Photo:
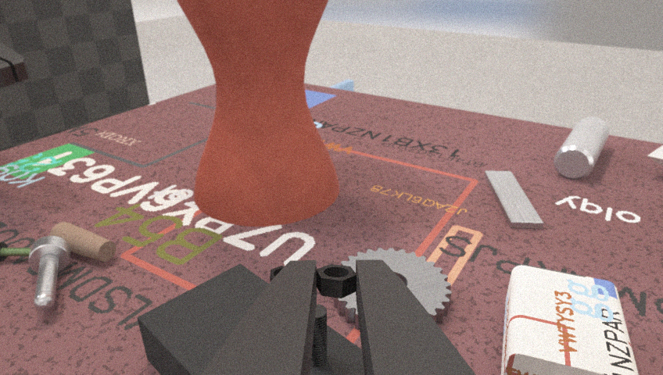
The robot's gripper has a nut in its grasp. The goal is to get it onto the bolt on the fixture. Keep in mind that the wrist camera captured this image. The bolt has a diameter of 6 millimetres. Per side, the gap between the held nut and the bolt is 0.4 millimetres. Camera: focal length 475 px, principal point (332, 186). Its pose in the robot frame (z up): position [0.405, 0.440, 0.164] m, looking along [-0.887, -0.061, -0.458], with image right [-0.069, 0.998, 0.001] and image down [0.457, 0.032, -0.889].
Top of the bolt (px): (316, 310)
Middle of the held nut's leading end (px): (335, 289)
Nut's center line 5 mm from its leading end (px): (336, 272)
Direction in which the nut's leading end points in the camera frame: [-0.02, 0.97, 0.23]
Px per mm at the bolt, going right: 3.5
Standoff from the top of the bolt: 11 mm
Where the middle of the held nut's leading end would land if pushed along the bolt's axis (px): (335, 322)
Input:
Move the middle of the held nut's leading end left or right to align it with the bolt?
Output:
Left
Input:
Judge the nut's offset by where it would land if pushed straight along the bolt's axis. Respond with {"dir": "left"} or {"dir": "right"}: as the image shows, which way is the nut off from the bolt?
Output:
{"dir": "right"}
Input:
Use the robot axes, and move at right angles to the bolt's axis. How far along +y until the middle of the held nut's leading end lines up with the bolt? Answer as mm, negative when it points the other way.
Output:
-6
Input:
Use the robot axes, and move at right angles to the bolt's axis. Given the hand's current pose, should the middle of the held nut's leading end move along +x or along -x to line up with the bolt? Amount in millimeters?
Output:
-x, 4 mm
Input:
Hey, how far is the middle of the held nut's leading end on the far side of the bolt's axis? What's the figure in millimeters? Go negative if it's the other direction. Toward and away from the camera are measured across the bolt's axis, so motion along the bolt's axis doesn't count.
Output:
-5
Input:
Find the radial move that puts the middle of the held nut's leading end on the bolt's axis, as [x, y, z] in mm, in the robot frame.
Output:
[-4.3, -5.7, 0.0]
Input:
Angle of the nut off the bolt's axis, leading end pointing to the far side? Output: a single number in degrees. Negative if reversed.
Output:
-13.7
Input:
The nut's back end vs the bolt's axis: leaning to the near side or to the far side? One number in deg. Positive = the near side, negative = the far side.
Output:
-13.7
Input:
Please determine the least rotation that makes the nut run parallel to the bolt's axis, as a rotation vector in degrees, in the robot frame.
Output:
[0, 14, 0]
